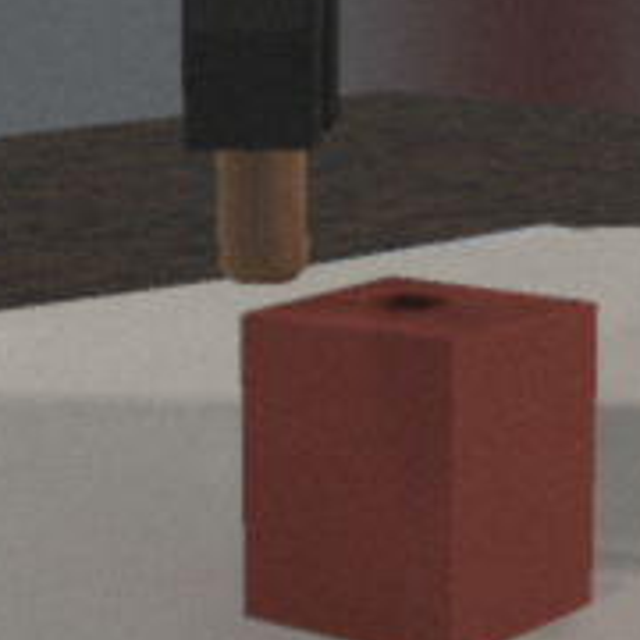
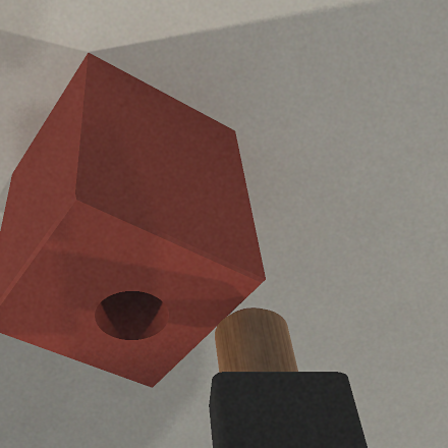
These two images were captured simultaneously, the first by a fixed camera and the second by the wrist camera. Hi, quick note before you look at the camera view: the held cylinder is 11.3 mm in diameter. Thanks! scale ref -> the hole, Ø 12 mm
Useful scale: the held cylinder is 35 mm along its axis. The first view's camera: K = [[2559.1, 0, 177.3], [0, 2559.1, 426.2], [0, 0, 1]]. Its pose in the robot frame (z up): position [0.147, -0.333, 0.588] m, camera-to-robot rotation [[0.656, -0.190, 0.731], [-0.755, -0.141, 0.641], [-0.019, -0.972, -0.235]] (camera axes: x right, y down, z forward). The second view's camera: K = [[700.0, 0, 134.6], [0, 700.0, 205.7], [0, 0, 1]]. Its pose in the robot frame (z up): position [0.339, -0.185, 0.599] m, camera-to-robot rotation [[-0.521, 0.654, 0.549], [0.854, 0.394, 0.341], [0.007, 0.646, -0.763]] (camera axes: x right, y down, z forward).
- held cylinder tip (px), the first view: [263, 279]
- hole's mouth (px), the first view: [405, 302]
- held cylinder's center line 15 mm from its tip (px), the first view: [261, 164]
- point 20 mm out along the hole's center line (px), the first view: [406, 149]
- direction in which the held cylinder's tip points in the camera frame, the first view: [0.03, 0.97, 0.23]
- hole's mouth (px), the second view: [131, 316]
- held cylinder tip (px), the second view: [249, 325]
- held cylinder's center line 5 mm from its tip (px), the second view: [254, 351]
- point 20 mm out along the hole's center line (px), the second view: [132, 427]
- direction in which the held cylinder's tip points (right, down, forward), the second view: [-0.02, -0.65, 0.76]
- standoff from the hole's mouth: 3 mm
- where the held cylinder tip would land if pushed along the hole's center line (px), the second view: [247, 311]
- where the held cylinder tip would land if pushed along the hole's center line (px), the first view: [264, 302]
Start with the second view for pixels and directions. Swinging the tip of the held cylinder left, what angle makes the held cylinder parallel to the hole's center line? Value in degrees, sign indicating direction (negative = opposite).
-1
